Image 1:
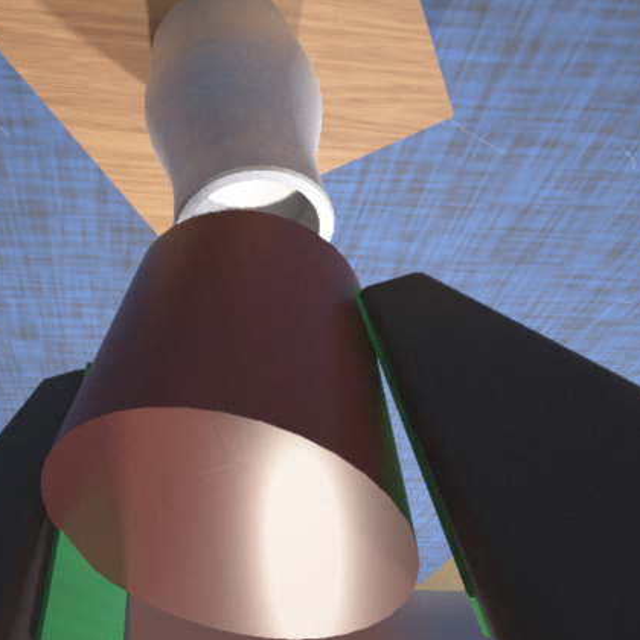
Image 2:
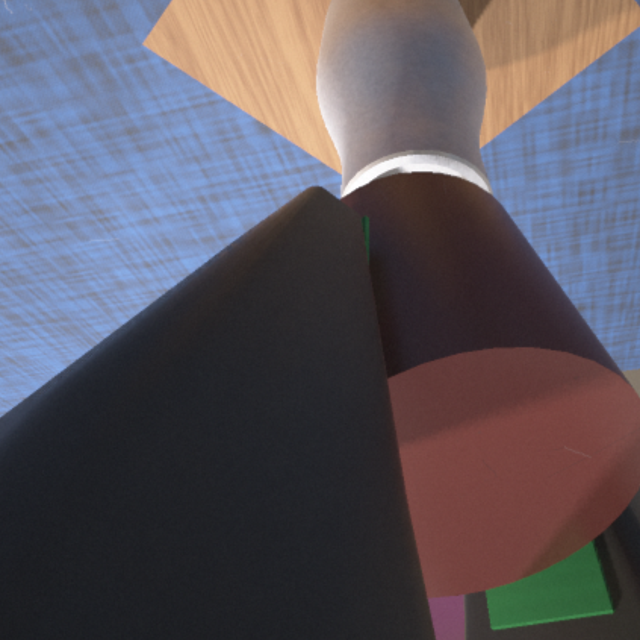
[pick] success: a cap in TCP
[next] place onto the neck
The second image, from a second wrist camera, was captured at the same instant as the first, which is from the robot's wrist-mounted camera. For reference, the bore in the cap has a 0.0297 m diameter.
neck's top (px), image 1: (253, 233)
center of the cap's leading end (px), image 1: (244, 307)
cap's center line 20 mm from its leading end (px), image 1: (228, 431)
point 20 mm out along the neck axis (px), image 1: (271, 334)
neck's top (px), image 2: (416, 212)
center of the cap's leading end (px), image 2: (411, 269)
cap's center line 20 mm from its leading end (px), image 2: (445, 386)
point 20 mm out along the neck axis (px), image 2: (429, 313)
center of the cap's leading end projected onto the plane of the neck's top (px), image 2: (404, 202)
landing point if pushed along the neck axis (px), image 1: (235, 240)
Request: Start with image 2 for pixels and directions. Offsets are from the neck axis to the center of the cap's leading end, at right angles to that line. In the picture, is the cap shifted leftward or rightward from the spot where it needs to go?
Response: It's shifted leftward.
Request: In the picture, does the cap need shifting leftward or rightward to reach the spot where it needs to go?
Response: It needs shifting rightward.
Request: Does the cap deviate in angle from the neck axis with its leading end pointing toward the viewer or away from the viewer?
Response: away
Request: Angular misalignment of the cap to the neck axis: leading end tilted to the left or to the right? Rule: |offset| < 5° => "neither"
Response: left
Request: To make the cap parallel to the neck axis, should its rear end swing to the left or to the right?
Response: left
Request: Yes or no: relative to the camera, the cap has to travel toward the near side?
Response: No
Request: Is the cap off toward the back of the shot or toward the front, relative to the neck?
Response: Toward the front
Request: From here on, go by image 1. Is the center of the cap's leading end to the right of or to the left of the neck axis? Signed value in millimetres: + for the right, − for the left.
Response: -3.2
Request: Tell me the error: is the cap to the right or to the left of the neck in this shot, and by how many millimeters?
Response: To the left, 3.2 millimeters
